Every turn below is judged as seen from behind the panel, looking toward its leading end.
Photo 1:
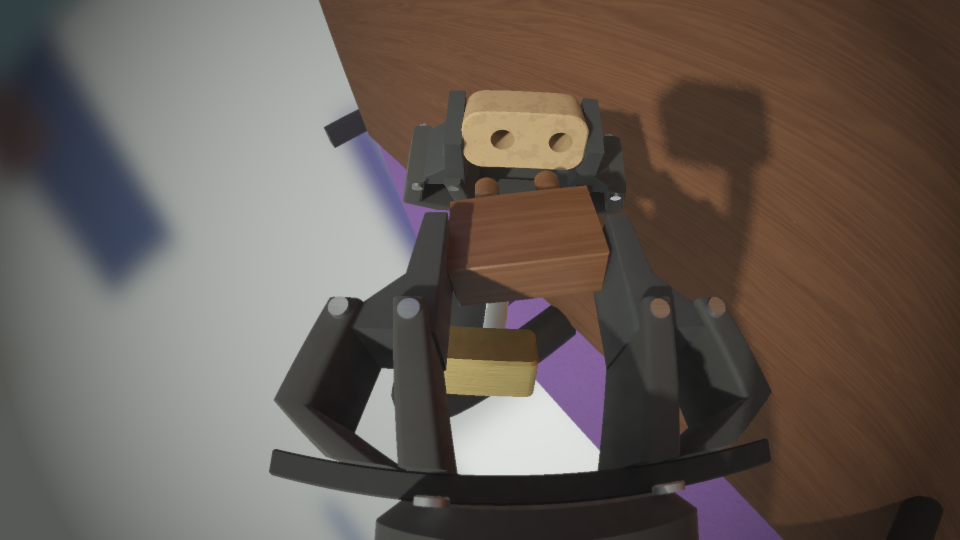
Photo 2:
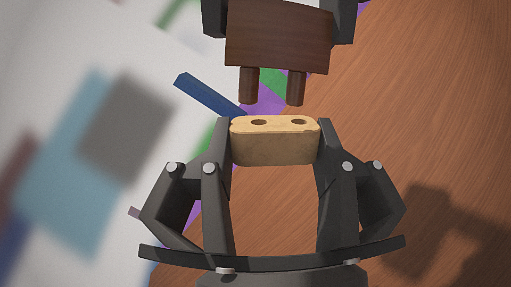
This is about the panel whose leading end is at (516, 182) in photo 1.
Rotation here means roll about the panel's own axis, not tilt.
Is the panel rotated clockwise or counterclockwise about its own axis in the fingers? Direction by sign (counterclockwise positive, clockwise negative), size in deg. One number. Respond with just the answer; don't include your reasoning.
8
